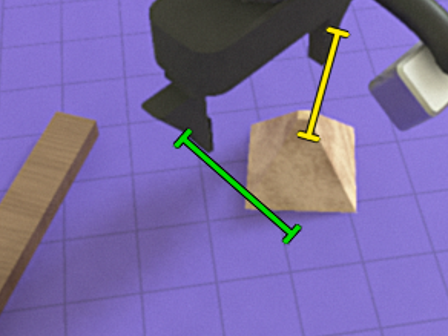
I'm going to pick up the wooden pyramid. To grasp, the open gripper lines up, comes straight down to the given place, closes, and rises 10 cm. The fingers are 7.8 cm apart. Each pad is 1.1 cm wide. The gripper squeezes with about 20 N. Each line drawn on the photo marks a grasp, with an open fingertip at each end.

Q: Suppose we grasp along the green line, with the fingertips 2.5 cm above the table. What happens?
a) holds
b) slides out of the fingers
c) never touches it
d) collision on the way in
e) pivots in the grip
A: c
